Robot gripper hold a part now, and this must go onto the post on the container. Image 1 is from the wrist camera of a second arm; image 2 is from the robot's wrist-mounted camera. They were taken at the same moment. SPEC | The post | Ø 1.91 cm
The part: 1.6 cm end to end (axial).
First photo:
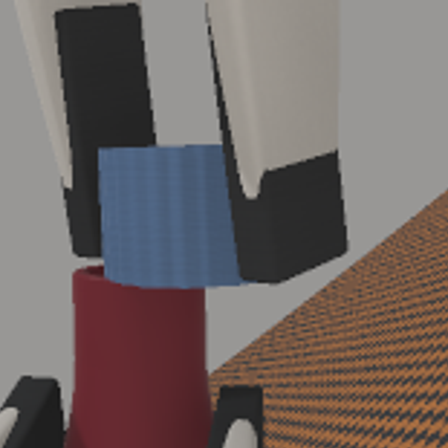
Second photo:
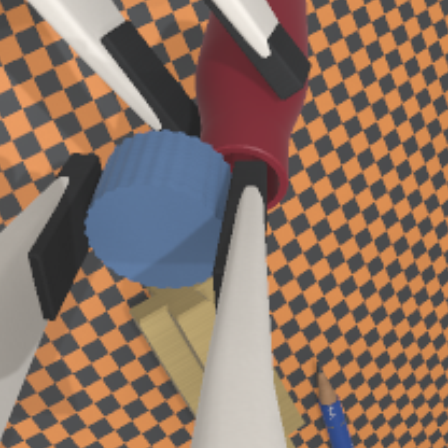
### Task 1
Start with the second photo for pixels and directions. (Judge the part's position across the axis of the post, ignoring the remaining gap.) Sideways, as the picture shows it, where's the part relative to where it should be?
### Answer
Too far left
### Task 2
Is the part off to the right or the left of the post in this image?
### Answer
The left
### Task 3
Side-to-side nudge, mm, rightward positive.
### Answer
13.7 mm
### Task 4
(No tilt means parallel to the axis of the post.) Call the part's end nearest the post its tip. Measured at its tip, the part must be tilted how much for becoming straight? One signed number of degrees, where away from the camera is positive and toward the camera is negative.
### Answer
-3°
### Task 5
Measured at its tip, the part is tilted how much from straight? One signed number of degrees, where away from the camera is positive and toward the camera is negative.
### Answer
+3°
